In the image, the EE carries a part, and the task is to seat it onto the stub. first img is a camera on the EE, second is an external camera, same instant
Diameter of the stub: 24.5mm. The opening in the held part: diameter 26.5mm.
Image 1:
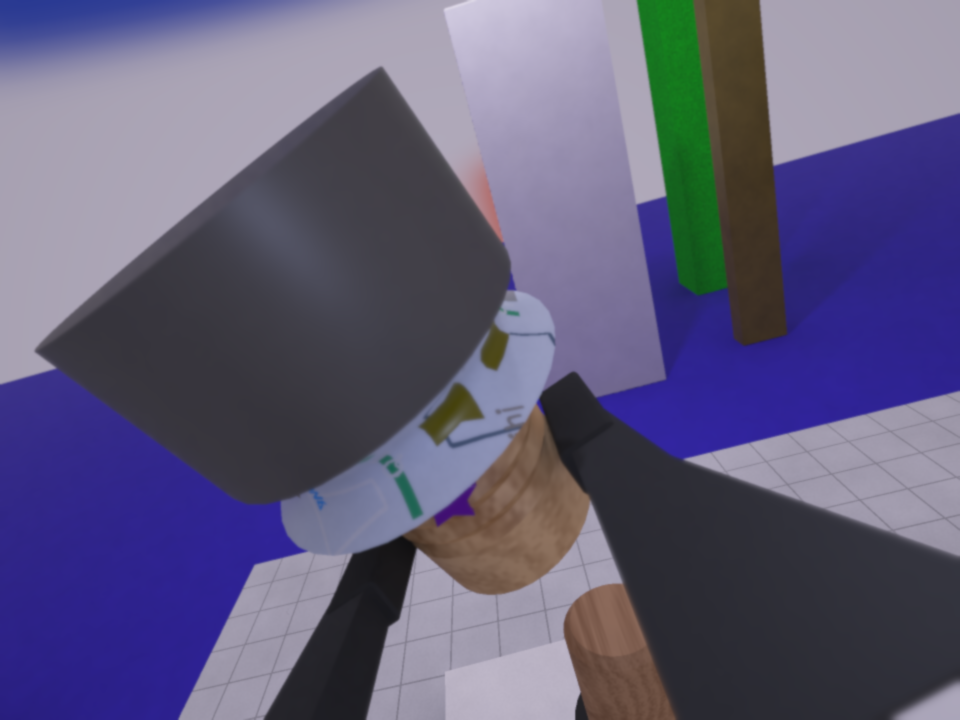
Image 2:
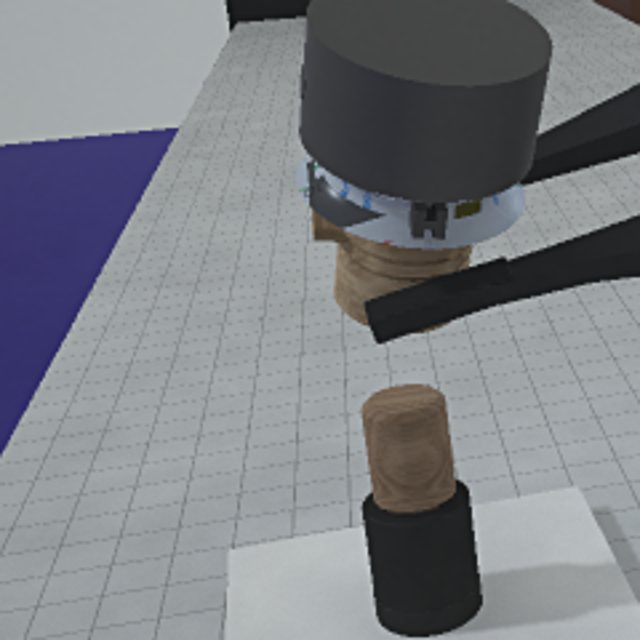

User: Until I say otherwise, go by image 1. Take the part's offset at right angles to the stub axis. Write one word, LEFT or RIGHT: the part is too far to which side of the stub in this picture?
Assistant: LEFT
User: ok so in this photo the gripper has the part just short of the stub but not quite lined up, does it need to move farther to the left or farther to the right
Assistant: farther to the right
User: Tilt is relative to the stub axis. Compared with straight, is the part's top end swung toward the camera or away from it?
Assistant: The top end is swung toward the camera.
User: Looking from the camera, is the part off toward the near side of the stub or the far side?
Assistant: Near side
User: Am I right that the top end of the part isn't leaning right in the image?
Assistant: Yes
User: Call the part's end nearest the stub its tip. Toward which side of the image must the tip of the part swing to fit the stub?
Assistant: Left
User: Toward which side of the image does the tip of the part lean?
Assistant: Right
